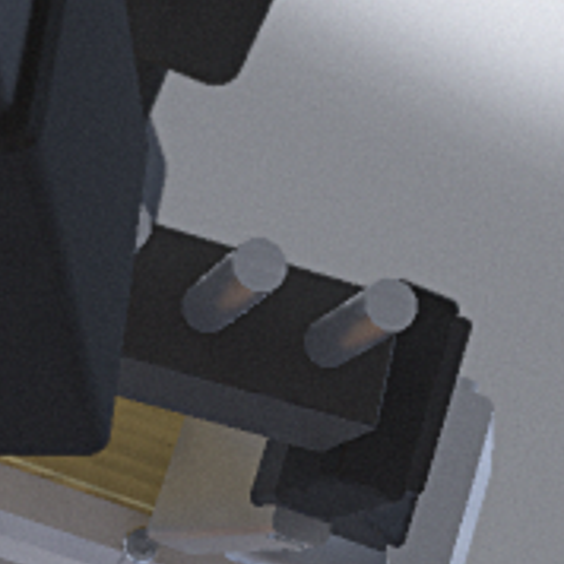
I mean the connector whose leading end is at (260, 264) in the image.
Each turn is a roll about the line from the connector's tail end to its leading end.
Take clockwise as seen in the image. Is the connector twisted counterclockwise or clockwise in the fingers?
Counterclockwise

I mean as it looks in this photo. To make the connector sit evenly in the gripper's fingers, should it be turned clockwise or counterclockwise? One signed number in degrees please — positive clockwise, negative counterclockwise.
+4.9

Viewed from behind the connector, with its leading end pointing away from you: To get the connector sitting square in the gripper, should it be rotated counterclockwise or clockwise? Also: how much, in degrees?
4.9° counterclockwise

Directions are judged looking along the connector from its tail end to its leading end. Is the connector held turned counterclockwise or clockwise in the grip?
Clockwise
